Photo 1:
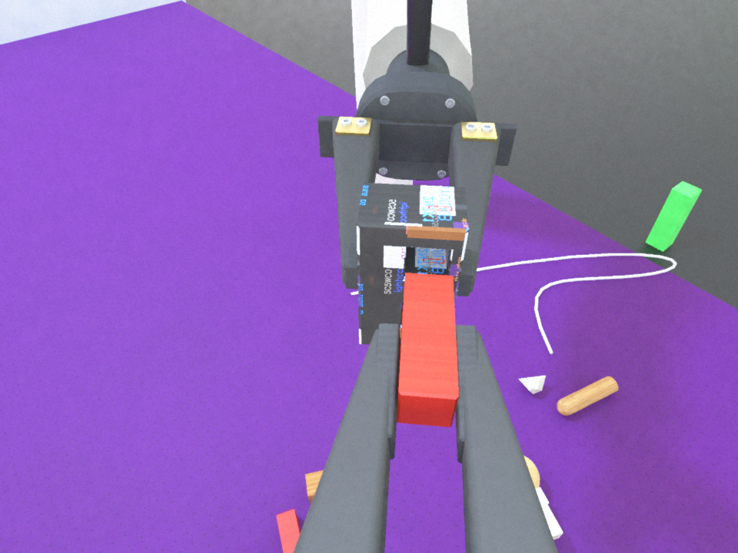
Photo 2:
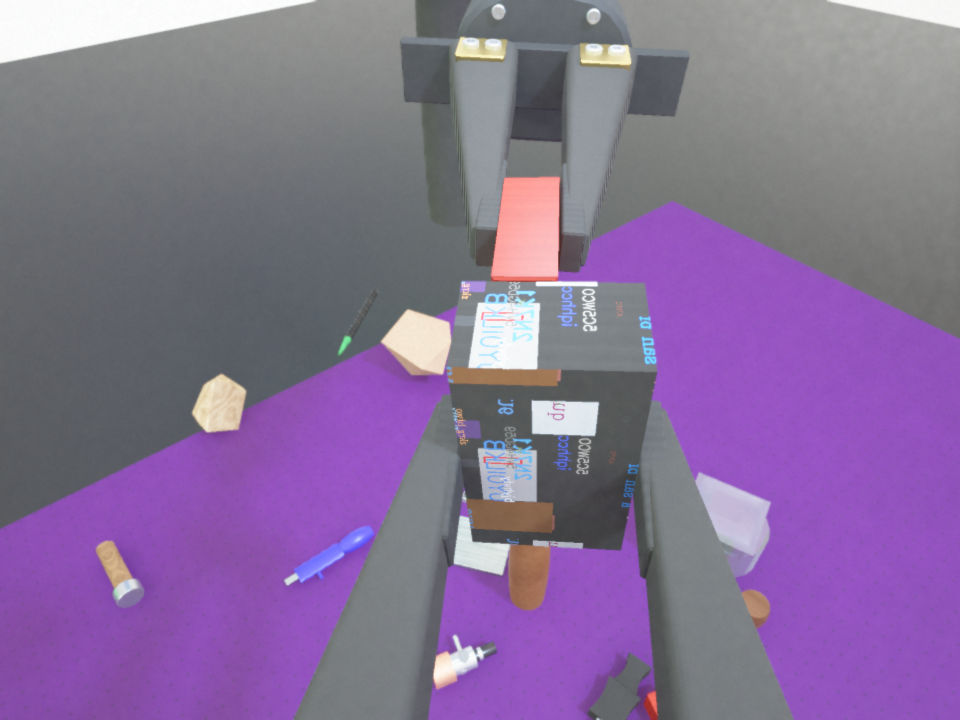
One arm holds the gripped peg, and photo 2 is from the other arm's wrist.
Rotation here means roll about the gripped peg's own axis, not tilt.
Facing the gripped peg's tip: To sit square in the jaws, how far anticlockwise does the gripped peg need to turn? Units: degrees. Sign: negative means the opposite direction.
-4.4

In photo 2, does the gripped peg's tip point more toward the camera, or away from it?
Toward

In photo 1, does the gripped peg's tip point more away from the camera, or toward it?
Away
